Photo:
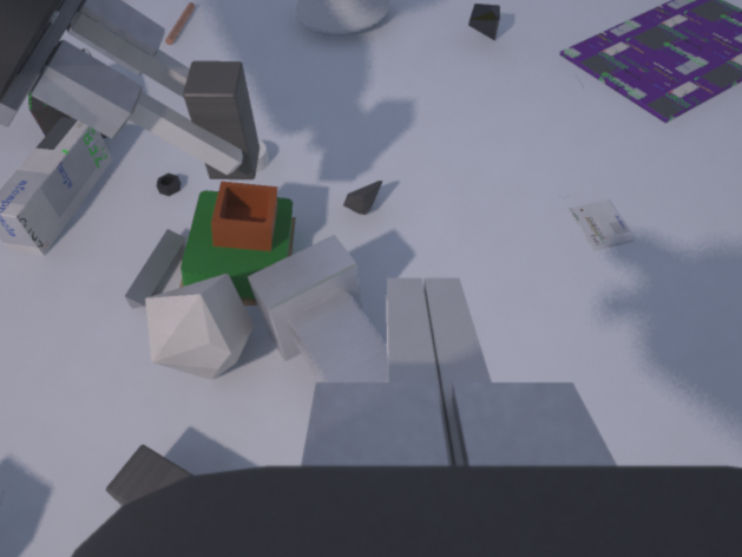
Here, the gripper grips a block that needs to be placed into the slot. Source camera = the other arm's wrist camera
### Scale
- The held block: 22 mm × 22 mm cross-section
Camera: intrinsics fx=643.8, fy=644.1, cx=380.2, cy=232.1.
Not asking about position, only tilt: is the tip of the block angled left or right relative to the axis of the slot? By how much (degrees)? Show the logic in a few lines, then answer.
Tip at [235, 163]
50 mm back along its center line: [214, 84]
If it were straight, that would be at [232, 77]
The difference has a component of 17.9 px left
At about 2.41 px/mm, that's 17.9 / 2.41 = 7.4 mm
Its rear end leans asin(7.4 / 50) = 9° that way, so its tip points right
Answer: Right, 9°

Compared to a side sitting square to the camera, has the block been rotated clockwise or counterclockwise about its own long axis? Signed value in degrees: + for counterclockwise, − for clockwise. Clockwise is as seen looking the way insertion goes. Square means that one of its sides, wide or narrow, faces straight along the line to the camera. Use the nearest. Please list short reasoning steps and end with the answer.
Across its tip, its midline runs from [214, 163] to [256, 163]
Square to the camera, that would run from [214, 168] to [256, 158]
So it's rolled about 18° clockwise
Answer: -18

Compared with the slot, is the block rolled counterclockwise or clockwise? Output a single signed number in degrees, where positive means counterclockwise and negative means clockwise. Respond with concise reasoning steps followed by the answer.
Across its tip, its midline runs from [214, 163] to [256, 163]
Matched to the slot, that would run from [214, 163] to [256, 163]
So it's rolled about 0°
Answer: 0

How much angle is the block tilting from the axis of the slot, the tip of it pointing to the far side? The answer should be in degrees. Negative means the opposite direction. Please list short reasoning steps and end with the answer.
If it were straight, the block would be seen about 47° from end-on
It's seen about 43° from end-on
Its rear end leans 47 - 43 = 4° to the near side, so its tip points to the far side
Answer: 4

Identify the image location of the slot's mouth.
[245, 204]

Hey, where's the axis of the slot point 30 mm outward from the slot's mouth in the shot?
[244, 161]

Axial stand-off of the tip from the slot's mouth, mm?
27.5 mm

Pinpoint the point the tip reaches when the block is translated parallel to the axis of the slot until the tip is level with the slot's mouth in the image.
[236, 202]

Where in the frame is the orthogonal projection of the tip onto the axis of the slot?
[244, 165]
